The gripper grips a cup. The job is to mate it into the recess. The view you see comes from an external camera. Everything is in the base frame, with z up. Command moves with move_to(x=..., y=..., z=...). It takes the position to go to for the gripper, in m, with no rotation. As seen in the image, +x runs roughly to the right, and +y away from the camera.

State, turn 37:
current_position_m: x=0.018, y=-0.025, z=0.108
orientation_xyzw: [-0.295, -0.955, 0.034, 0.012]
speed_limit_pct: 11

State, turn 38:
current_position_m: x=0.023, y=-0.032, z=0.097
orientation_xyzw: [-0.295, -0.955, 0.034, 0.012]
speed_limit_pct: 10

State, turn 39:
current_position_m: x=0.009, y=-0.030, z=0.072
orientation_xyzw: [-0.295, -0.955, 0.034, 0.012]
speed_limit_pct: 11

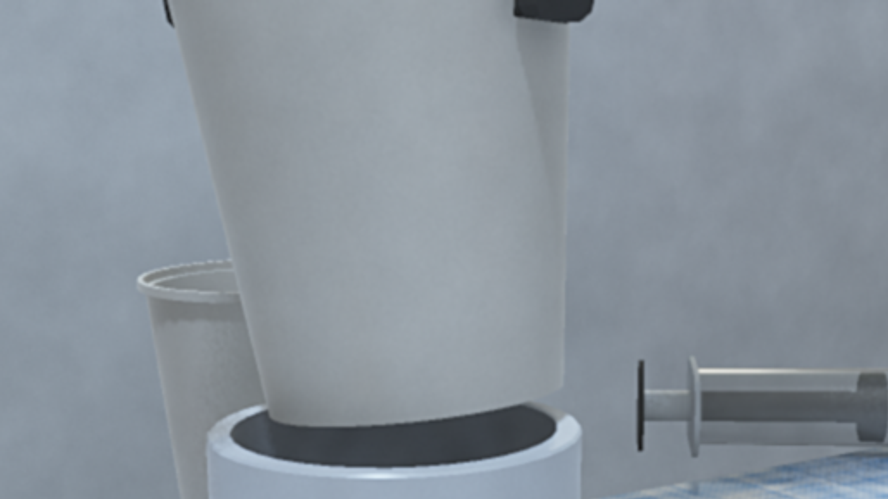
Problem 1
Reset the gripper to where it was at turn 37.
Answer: move_to(x=0.018, y=-0.025, z=0.108)

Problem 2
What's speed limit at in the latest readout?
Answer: 11%

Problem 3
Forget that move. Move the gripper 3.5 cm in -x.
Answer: move_to(x=-0.026, y=-0.030, z=0.072)
